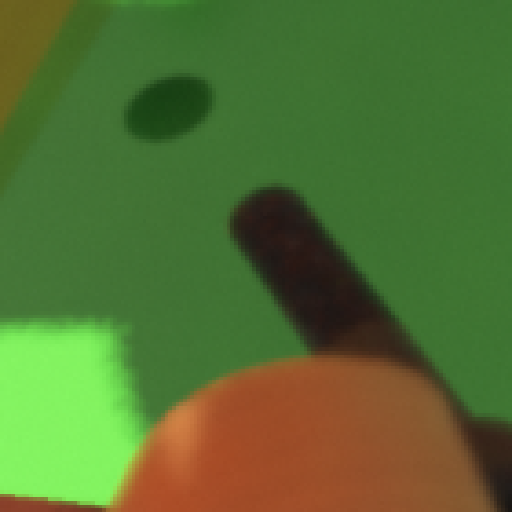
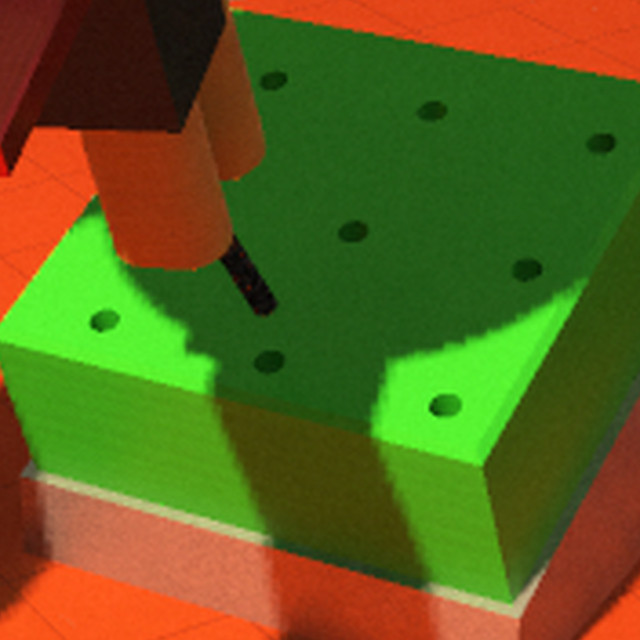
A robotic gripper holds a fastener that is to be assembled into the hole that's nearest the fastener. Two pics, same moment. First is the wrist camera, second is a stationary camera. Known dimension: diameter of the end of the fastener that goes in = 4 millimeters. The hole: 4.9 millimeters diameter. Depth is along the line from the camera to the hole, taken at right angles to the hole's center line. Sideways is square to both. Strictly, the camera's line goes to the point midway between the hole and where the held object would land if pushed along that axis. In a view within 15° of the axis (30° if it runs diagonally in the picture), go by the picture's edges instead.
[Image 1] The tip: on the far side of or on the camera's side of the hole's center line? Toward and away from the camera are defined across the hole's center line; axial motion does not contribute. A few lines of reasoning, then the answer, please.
Image 1: tip at [264, 216], hole at [168, 109]
Image 2: tip at [266, 308], hole at [269, 361]
Let g be the gap along the axis, d the offset away from image 1's camera, and s the offset to the right in image 1
s ≈ 2.6 mm
In image 1 it looks 7.2 mm out along the axis: 0.72 g + 0.7 d - 0.01 s = 7.2
In image 2 it looks 1.7 mm across the axis (right is positive): 1.0 d - 0.09 s = 1.7
Solving: g = 8.2 mm, d = 1.9 mm
So: Far side

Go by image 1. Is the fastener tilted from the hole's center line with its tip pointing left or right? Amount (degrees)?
8° left

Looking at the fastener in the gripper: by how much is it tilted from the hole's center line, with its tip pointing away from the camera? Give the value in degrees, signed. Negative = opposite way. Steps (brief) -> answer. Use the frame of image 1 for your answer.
If it were straight, the fastener would be seen about 50° from end-on
It's seen about 37° from end-on
Its rear end leans 50 - 37 = 13° towards the camera, so its tip points away from the camera
So: 13
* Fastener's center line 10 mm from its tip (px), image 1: [340, 318]
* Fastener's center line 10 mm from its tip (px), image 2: [236, 261]
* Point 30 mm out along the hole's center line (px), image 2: [229, 217]
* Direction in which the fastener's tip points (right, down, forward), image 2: [0.48, 0.73, 0.49]
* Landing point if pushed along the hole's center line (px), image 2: [276, 346]
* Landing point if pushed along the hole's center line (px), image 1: [224, 112]
